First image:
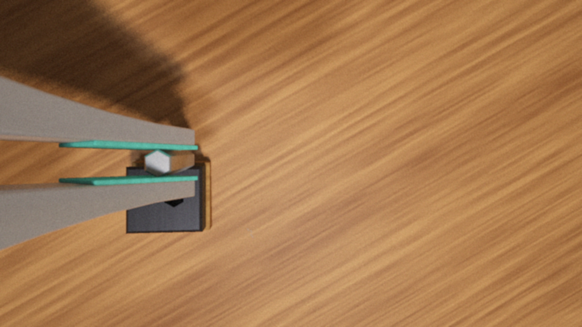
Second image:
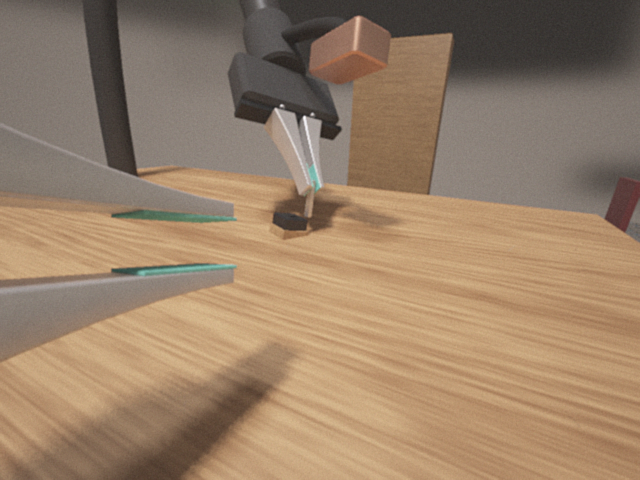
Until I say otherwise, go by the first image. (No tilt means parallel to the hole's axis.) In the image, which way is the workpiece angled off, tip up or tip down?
Tip up

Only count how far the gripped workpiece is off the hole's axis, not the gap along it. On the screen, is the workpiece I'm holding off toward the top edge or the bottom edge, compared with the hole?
top

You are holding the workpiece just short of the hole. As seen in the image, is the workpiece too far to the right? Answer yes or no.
Yes
